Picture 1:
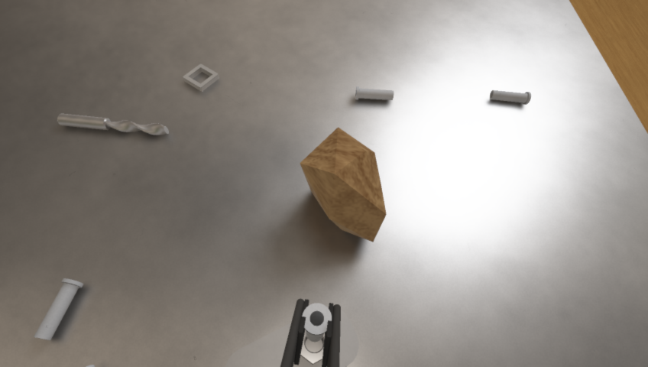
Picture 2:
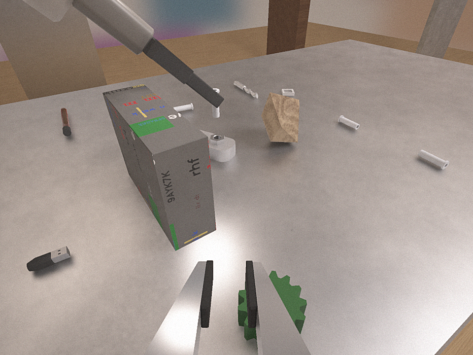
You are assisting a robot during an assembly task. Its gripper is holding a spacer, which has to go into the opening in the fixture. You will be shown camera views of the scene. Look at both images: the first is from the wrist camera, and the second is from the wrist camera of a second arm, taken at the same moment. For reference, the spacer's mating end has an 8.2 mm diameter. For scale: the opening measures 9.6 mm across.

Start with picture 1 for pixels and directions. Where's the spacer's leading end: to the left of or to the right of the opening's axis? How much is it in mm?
Left, 0.4 mm

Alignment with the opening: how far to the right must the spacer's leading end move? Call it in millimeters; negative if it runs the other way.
+0.4

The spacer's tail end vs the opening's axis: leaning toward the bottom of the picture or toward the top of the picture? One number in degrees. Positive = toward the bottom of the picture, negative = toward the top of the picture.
0

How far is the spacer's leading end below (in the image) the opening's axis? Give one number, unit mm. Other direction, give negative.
-0.6

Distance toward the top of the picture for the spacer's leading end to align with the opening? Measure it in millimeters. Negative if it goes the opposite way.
-0.6
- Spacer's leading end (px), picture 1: (314, 332)
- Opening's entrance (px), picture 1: (314, 341)
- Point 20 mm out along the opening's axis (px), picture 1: (315, 336)
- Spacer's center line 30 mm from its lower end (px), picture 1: (316, 319)
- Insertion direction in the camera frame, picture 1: [-0.05, 0.52, 0.85]
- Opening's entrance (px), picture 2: (217, 137)
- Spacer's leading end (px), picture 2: (216, 116)
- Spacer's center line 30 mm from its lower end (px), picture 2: (214, 91)
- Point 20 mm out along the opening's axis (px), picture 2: (216, 122)
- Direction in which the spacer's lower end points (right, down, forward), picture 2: [0.01, 0.79, 0.61]
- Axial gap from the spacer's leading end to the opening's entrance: 28.1 mm
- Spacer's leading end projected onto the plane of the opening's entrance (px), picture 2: (217, 136)
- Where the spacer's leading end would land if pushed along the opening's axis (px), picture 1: (313, 340)
